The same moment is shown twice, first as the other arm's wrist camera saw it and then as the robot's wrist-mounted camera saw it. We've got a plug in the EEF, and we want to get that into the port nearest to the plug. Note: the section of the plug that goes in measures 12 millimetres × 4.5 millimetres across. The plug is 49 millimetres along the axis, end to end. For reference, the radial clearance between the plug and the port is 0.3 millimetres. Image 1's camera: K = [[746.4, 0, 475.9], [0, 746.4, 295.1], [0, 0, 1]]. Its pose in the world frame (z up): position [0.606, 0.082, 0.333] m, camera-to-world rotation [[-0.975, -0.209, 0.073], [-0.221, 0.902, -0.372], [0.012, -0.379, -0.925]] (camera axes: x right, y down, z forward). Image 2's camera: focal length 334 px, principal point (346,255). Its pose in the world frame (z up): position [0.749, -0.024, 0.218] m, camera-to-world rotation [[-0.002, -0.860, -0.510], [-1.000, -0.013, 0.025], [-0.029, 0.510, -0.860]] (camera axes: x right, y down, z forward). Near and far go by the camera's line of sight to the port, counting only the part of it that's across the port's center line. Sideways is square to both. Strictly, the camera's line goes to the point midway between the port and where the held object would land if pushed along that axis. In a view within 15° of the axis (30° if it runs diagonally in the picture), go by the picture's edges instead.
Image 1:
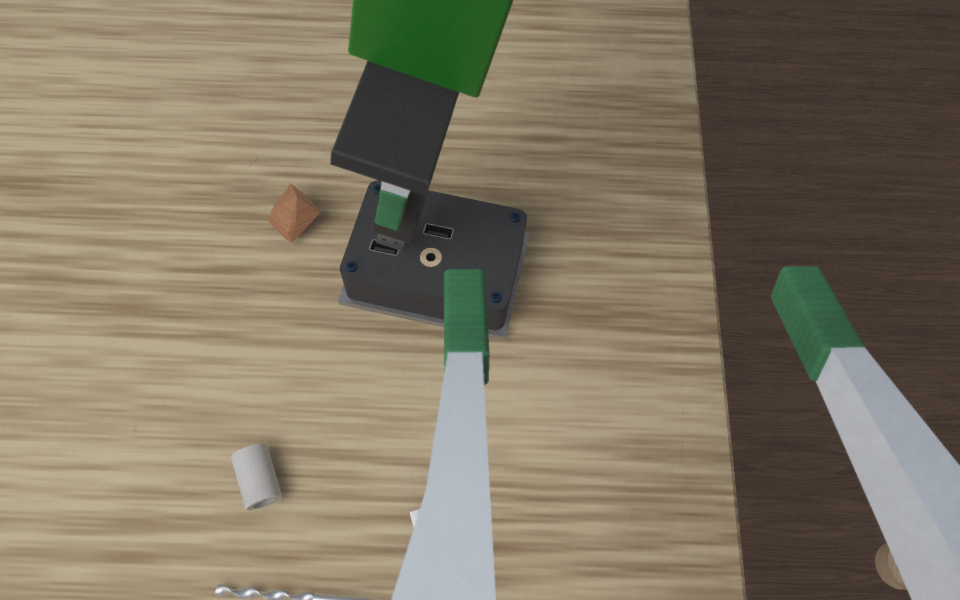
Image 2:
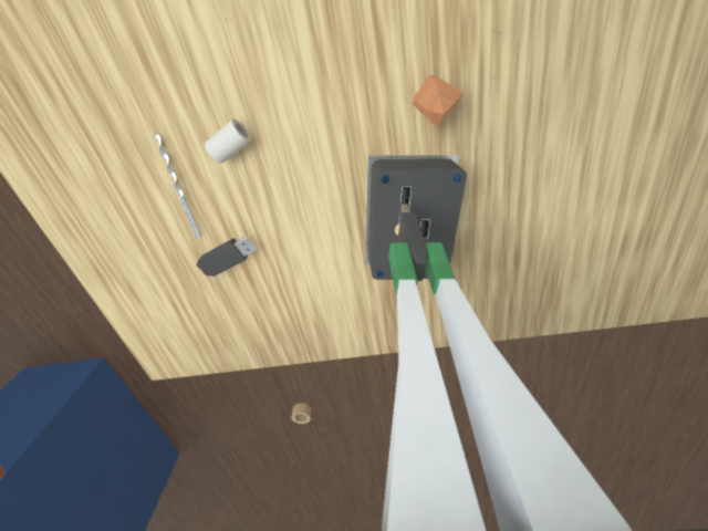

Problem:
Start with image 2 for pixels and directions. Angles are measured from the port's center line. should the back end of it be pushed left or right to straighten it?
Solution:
right
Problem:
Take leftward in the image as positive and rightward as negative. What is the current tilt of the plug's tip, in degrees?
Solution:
-6°
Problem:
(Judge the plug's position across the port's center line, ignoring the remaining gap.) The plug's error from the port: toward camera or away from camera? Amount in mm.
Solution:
Away from camera, 2.2 mm.
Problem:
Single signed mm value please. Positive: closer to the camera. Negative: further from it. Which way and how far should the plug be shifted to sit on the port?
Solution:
2.2
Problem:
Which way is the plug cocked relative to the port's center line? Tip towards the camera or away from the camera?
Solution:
Towards
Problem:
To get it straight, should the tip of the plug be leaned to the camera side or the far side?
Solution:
Lean it 10° to the far side.
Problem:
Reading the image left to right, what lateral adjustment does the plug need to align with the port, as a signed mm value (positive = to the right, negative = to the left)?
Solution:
+5.5 mm
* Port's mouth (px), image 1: (384,247)
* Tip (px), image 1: (390,242)
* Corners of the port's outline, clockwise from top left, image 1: (372,239), (399,245), (396,255), (369,249)
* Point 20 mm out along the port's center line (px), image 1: (380,224)
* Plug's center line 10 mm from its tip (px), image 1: (393,232)
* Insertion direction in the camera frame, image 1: [-0.03, 0.44, 0.90]
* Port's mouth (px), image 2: (405,197)
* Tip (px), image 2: (403,212)
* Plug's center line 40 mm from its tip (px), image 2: (415,259)
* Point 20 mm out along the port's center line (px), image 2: (413,210)
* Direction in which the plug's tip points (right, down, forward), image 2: [-0.03, -0.67, 0.74]
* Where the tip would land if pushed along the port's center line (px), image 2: (399,204)
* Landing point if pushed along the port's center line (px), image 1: (392,256)
